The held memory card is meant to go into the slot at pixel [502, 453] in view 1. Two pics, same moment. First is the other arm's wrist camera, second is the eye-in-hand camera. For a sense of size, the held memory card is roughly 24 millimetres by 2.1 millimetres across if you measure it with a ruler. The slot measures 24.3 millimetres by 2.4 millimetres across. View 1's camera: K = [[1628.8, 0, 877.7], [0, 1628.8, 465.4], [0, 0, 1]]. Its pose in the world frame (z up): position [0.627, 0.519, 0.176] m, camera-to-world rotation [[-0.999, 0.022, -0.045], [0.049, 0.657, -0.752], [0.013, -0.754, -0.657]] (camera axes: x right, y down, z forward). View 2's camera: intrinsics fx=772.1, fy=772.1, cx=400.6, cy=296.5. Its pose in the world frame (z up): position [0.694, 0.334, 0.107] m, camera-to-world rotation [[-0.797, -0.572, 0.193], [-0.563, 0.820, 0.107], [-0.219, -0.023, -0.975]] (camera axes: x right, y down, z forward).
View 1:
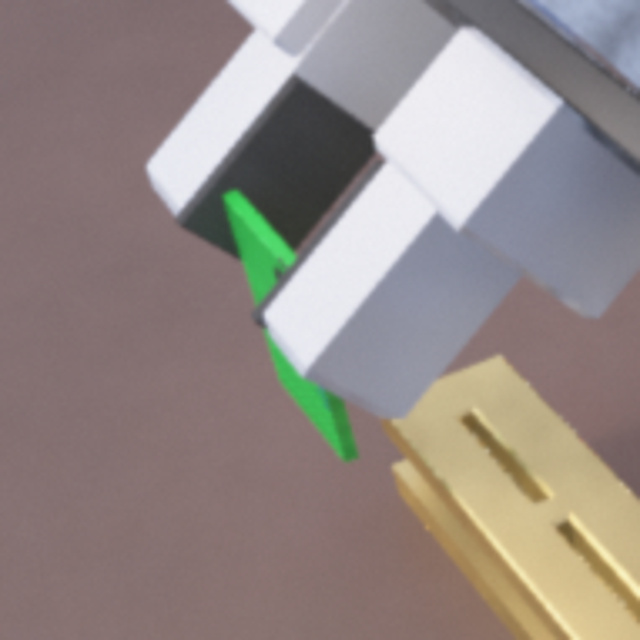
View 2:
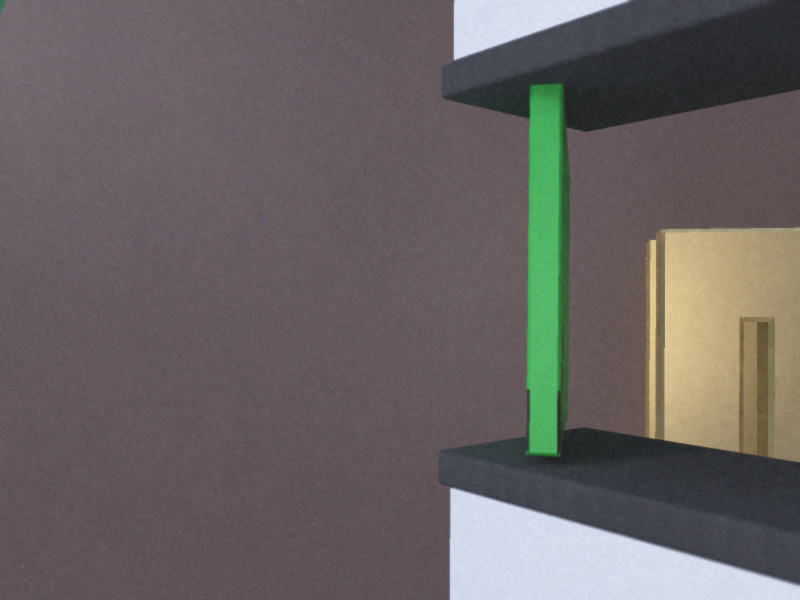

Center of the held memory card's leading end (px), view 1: [318, 419]
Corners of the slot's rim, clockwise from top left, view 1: [457, 415], [472, 409], [550, 495], [535, 501]
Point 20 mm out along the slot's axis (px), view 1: [482, 345]
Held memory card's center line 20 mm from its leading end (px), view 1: [284, 304]
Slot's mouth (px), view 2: [756, 436]
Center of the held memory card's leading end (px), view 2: [559, 294]
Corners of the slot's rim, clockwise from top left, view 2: [744, 321], [769, 322], [768, 551], [744, 550]
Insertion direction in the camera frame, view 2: [0.22, 0.02, 0.98]
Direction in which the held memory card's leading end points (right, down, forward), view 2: [0.23, 0.05, 0.97]
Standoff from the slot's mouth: 0.69 cm
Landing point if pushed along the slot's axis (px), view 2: [560, 295]
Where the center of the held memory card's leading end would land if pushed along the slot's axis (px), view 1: [328, 455]
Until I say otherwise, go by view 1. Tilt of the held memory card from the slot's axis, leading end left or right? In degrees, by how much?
1 degree right
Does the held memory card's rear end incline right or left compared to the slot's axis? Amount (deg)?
1 degree left
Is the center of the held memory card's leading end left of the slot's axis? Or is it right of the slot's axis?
Left
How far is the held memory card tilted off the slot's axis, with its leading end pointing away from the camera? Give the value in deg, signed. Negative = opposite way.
-1
